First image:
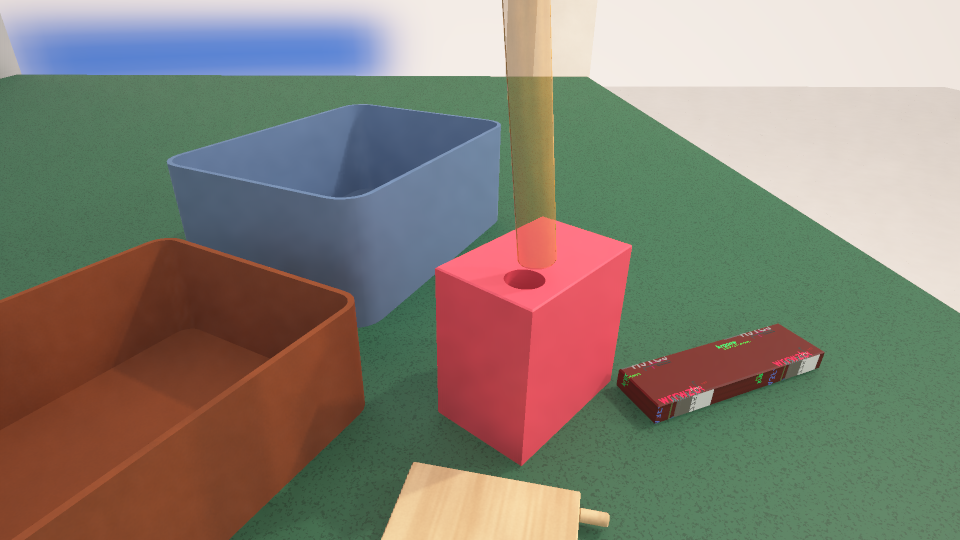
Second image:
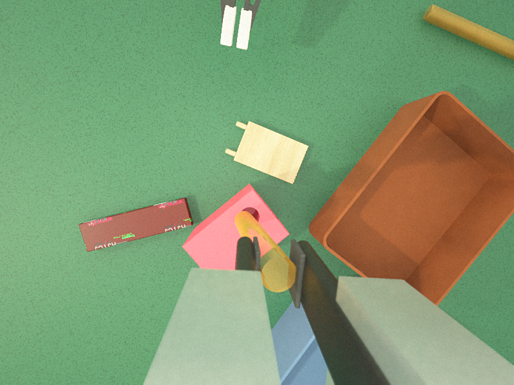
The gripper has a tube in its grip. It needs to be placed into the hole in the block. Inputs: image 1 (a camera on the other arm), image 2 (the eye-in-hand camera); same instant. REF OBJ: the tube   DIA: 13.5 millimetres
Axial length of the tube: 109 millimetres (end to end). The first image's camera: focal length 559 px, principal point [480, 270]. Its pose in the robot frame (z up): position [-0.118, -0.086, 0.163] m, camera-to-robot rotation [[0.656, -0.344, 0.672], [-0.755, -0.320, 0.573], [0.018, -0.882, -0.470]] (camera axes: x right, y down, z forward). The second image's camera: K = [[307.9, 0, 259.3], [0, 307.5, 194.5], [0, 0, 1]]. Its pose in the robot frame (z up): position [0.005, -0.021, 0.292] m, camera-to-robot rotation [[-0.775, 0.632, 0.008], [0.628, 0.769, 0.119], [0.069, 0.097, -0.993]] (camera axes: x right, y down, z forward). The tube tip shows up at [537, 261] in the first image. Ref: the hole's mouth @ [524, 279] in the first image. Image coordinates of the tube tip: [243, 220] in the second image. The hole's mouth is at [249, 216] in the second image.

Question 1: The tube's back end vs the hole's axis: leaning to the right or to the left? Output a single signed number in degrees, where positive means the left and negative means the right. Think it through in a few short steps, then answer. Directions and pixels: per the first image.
Tip at [537, 261]
50 mm back along its center line: [531, 116]
If it were straight, that would be at [547, 115]
The difference has a component of 16.8 px to the left
At about 3.29 px/mm, that's 16.8 / 3.29 = 5.1 mm
Its back end leans asin(5.1 / 50) = 6° that way, so its tip points to the right
Answer: 6

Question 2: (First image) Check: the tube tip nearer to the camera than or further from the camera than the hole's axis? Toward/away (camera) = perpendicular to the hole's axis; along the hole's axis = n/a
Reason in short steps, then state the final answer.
Tip at [537, 261], hole at [524, 279]
Gap along the axis ≈ 6.1 mm
Pushed straight in, it lands at [535, 276]
Its miss has a component of 3.3 px further from the camera
Scale that way ≈ 1.36 px/mm
Offset = 3.3 / 1.36 = 2.4 mm
Answer: Further

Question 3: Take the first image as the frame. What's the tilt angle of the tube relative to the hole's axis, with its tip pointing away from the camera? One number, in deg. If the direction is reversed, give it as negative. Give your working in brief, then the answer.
If it were straight, the tube would be seen about 63° from end-on
It's seen about 62° from end-on
Its back end leans 63 - 62 = 1° nearer to the camera, so its tip points further from the camera
Answer: 1

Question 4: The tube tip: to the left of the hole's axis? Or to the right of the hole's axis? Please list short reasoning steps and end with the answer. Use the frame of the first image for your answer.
Tip at [537, 261], hole at [524, 279]
Gap along the axis ≈ 6.1 mm
Pushed straight in, it lands at [535, 276]
Its miss has a component of 11.2 px to the right
Scale that way ≈ 2.86 px/mm
Offset = 11.2 / 2.86 = 3.9 mm
Answer: Right

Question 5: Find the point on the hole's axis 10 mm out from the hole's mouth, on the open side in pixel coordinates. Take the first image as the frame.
[526, 253]

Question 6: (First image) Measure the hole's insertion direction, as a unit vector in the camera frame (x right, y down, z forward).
[-0.02, 0.88, 0.47]

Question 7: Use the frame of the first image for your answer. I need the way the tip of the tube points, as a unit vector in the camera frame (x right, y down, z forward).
[0.09, 0.88, 0.48]

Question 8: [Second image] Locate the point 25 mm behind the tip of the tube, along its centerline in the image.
[248, 227]

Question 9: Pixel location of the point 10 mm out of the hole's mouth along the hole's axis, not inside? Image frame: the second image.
[250, 219]

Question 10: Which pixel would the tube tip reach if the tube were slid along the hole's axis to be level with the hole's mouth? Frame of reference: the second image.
[243, 218]
